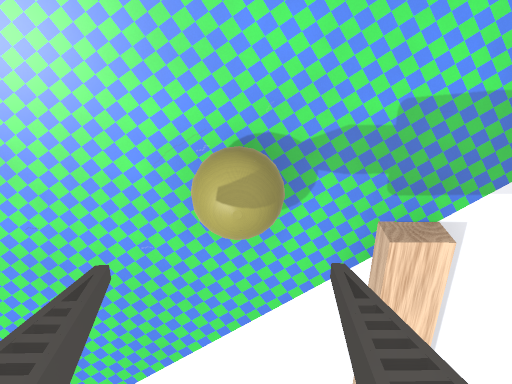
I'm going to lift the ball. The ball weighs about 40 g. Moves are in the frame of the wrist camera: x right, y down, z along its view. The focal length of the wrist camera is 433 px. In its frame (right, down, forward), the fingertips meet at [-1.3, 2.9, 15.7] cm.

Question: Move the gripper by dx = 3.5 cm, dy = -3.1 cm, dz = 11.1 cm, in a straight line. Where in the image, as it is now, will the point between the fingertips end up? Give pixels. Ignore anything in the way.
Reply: [291, 187]

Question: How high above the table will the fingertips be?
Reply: -0.6 cm

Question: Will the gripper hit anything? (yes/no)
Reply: yes
